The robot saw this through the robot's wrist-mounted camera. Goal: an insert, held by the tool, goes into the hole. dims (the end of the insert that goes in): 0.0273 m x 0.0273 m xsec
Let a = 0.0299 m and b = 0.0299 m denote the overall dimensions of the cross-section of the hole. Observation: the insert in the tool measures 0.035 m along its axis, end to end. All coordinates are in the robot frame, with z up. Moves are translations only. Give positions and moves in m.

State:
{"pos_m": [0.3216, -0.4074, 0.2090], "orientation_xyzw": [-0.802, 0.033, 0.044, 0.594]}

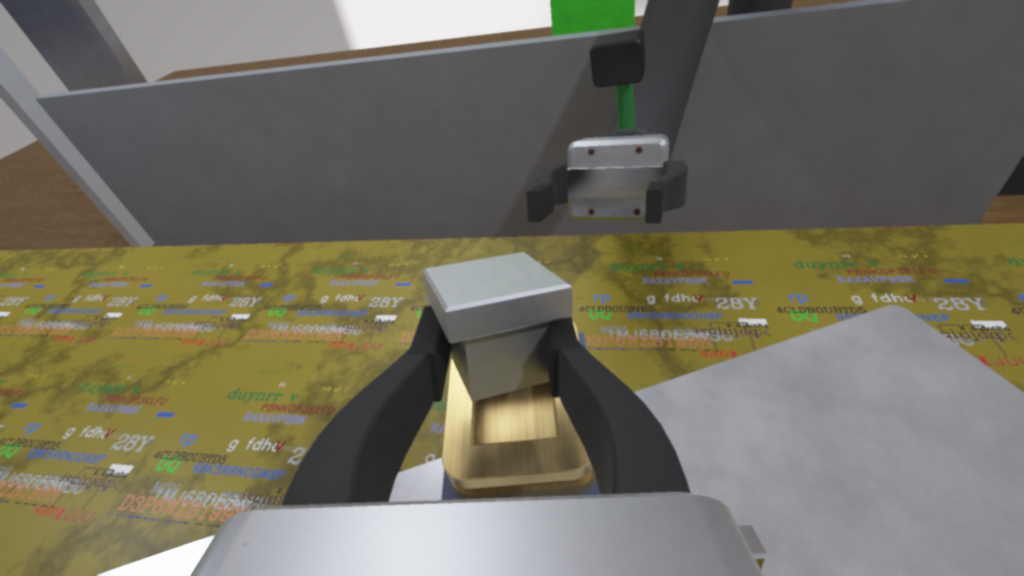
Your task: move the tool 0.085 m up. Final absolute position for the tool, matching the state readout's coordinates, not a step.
[0.3216, -0.4074, 0.2940]
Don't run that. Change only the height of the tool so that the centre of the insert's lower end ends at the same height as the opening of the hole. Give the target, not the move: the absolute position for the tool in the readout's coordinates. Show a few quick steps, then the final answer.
Now at [0.3216, -0.4074, 0.2090]
Move by [0.0000, 0.0000, -0.0208]
x: 0.3216 + 0.0000 = 0.3216
y: -0.4074 + 0.0000 = -0.4074
z: 0.2090 - 0.0208 = 0.1882
=> [0.3216, -0.4074, 0.1882]
